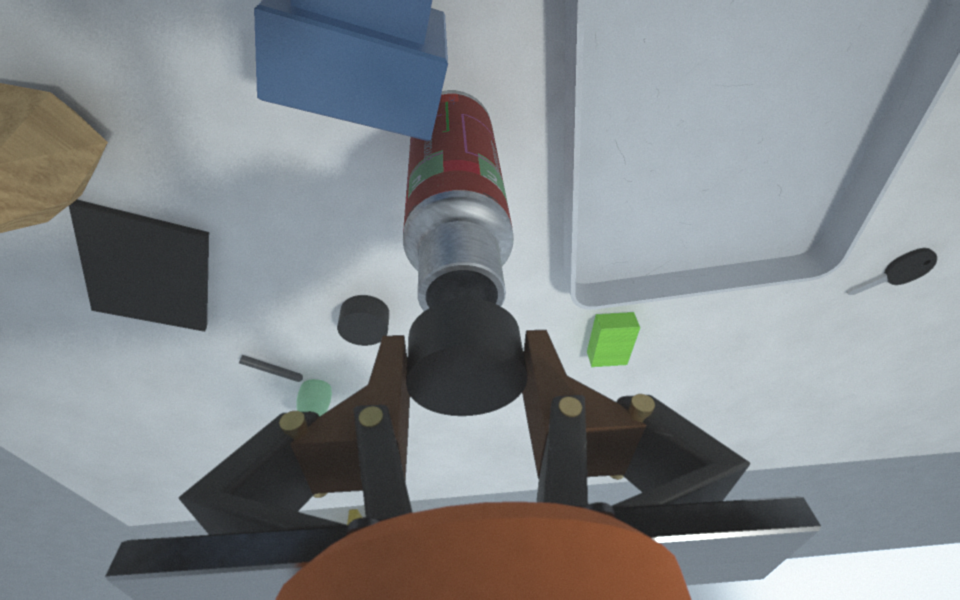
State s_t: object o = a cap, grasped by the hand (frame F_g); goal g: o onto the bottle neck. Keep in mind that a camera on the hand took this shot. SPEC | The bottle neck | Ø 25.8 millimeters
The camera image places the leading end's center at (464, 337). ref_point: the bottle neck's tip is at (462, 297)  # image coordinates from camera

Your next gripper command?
It's lined up and straight, so slide it straight on.
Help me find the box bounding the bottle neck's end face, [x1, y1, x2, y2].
[419, 264, 503, 325]
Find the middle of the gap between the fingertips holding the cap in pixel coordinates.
(465, 359)
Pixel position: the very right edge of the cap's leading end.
(519, 333)
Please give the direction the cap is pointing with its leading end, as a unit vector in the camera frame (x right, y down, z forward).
[-0.07, -0.71, 0.71]
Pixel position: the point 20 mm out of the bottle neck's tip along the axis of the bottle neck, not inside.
(465, 351)
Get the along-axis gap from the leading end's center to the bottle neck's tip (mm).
15.2
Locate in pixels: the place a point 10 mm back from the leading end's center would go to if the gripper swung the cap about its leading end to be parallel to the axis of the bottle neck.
(466, 367)
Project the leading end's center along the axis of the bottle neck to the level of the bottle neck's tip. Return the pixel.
(462, 297)
